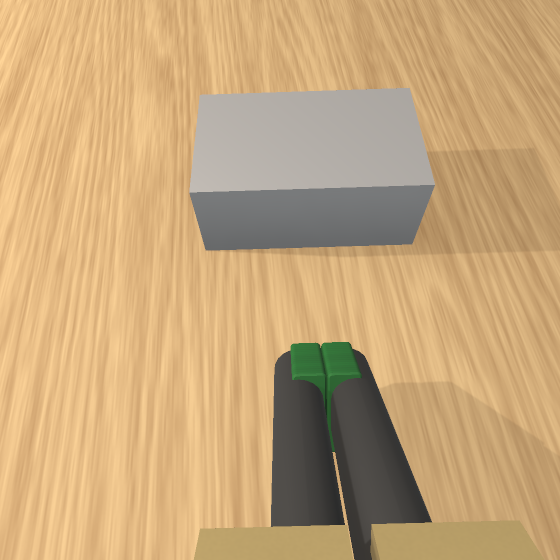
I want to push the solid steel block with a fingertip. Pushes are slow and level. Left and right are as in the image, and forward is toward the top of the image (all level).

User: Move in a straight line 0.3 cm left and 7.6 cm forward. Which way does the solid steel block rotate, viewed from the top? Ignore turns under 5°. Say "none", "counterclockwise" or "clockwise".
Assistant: none

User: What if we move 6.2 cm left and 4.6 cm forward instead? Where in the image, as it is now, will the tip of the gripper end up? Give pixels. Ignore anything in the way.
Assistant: (151, 260)

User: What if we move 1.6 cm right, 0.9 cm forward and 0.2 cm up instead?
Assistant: (367, 349)
